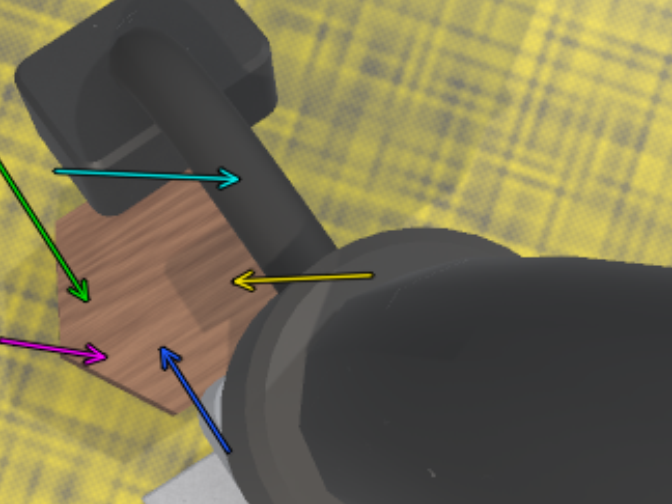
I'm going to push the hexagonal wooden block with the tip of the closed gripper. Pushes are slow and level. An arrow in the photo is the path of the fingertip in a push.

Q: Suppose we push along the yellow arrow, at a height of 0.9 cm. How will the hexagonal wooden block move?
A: It slides along with almost no turn.
